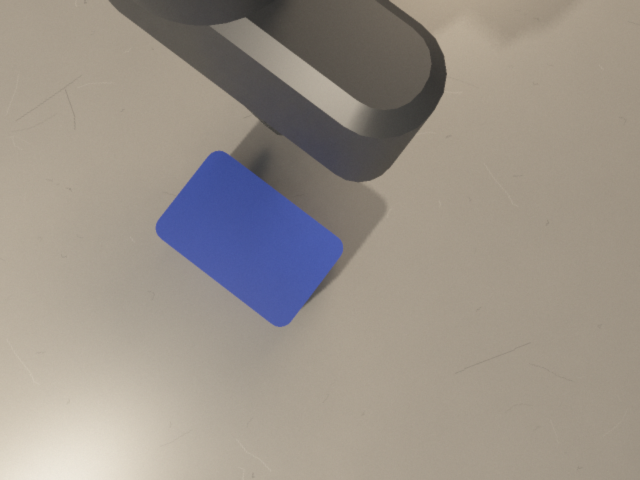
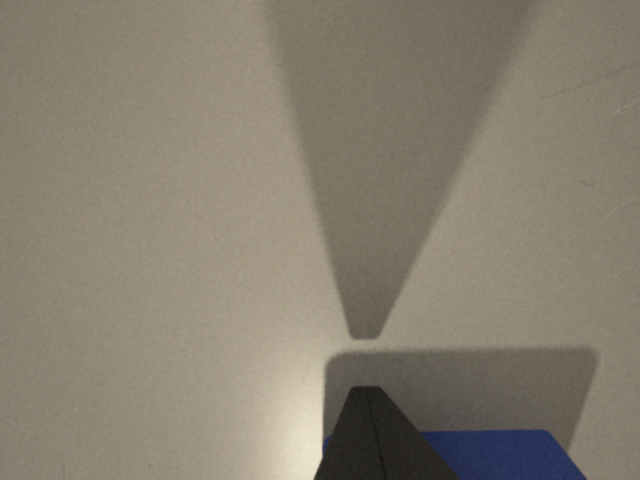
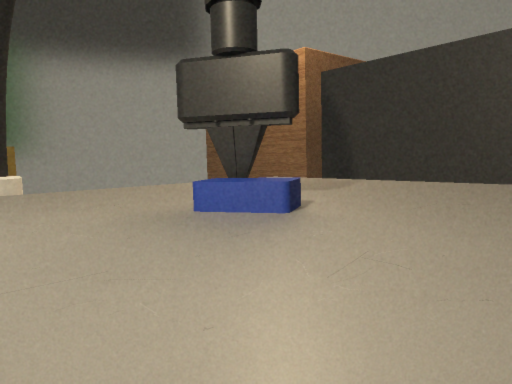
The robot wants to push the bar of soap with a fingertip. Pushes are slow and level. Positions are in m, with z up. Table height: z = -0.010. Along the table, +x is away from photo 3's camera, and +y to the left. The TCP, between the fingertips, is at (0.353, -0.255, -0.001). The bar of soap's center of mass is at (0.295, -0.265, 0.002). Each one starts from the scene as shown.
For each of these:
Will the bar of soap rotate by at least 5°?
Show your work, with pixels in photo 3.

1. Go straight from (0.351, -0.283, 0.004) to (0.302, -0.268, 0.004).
Center of mass: (248, 193)
Path: (267, 185) to (251, 189)
The line of the push goes through the center of mass.
That leaves almost no lever to turn it.
Answer: No

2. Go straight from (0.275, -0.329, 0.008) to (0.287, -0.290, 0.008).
Center of mass: (248, 193)
Path: (329, 186) to (278, 186)
The line of the push goes through the center of mass.
That leaves almost no lever to turn it.
Answer: No

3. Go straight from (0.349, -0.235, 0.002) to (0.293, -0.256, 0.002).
Center of mass: (248, 193)
Path: (218, 189) to (236, 194)
Looking along the push, its line passes 0.010 m right of the center of mass.
Pushing on the right turns it counterclockwise.
Answer: Yes

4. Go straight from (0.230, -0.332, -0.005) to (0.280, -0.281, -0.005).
Center of mass: (248, 193)
Path: (347, 210) to (267, 203)
The line of the push goes through the center of mass.
That leaves almost no lever to turn it.
Answer: No

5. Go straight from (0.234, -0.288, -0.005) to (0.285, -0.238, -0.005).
Center of mass: (248, 193)
Path: (281, 211) to (214, 204)
Looking along the push, its line passes 0.026 m left of the center of mass.
Pushing on the left turns it clockwise.
Answer: Yes
